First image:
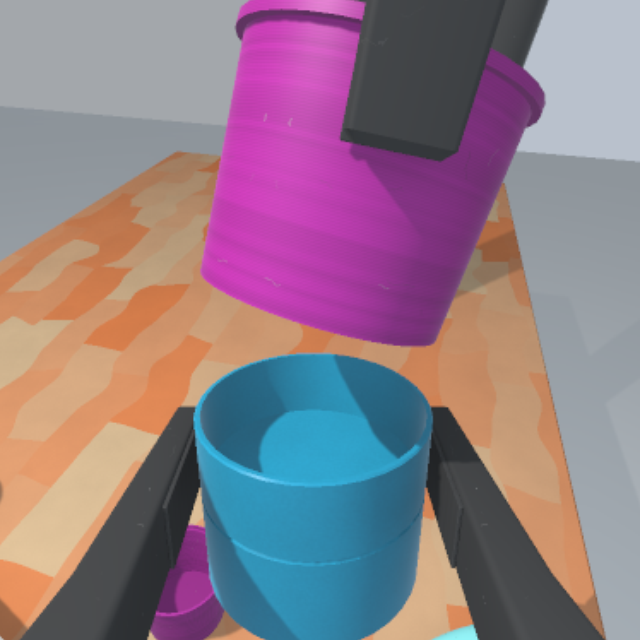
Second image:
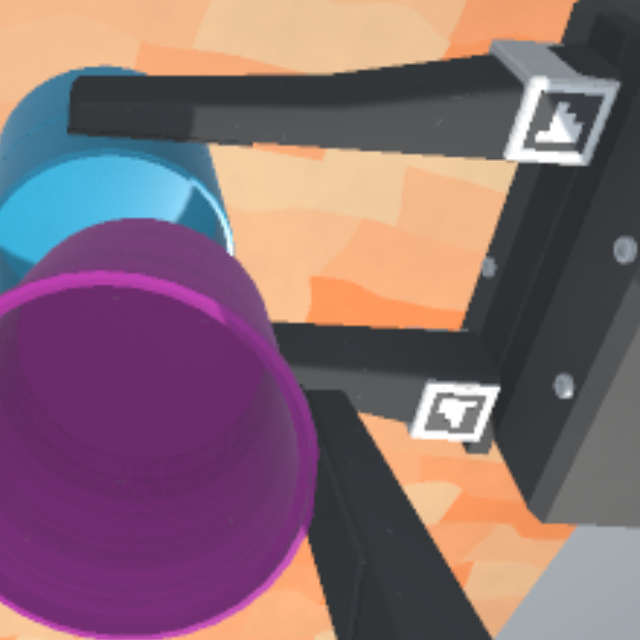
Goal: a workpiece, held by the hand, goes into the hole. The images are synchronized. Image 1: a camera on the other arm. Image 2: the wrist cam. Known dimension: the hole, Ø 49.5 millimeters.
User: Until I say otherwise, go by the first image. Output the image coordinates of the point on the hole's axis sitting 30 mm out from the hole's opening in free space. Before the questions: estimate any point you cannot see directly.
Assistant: [313, 276]

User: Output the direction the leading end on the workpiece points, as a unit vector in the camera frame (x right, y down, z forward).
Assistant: [-0.28, 0.94, 0.21]

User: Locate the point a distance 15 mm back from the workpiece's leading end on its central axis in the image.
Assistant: [342, 225]

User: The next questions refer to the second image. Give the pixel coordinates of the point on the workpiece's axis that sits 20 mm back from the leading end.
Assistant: [128, 391]

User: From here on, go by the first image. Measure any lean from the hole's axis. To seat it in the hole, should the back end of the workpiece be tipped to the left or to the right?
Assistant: left

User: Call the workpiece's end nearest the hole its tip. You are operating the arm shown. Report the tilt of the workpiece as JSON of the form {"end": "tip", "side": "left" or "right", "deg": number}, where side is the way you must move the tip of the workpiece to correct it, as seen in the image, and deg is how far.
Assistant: {"end": "tip", "side": "right", "deg": 16}

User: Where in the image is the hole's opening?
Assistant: [313, 404]

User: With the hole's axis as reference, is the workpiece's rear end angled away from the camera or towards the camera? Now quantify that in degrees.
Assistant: 10° away

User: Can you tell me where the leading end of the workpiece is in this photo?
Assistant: [319, 301]

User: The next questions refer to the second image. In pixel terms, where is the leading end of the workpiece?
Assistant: [140, 343]

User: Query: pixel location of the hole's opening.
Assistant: [107, 264]

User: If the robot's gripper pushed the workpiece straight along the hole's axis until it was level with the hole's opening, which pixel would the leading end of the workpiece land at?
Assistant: [132, 260]

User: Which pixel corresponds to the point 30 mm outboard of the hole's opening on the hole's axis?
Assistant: [111, 360]

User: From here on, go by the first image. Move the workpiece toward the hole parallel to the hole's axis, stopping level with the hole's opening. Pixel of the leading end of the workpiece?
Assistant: [318, 417]

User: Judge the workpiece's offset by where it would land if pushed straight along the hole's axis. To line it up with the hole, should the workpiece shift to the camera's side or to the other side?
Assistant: the other side

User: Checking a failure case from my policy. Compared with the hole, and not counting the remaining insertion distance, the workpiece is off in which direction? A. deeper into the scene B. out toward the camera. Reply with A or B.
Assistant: B
